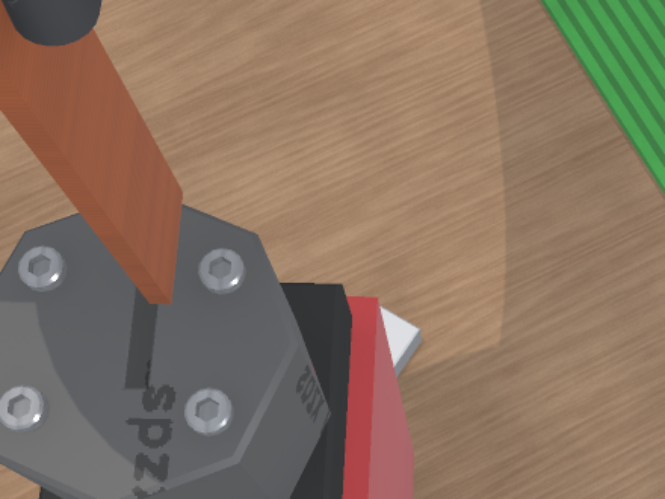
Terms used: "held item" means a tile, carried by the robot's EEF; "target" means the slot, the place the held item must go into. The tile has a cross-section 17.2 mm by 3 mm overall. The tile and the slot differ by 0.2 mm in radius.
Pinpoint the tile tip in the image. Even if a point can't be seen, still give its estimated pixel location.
(167, 247)
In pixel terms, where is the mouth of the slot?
(141, 328)
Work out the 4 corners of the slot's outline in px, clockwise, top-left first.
(137, 272), (159, 272), (147, 387), (123, 386)
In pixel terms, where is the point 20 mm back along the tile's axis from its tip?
(119, 174)
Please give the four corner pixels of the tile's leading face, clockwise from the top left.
(162, 192), (183, 193), (171, 304), (150, 304)
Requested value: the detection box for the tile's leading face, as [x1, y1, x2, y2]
[150, 192, 183, 304]
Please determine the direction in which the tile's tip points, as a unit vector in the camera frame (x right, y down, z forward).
[0.02, 0.27, 0.96]
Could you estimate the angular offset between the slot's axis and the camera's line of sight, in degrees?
28
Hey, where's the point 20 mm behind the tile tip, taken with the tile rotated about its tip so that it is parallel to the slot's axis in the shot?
(119, 174)
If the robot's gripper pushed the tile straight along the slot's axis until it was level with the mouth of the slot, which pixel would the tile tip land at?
(177, 264)
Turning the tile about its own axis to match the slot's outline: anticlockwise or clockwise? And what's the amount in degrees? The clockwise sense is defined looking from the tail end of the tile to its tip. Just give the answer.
0°
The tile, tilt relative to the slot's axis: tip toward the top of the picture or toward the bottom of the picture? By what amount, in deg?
0°
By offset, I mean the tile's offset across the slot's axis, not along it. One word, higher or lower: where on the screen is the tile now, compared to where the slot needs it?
higher
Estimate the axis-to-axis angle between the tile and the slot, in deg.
0
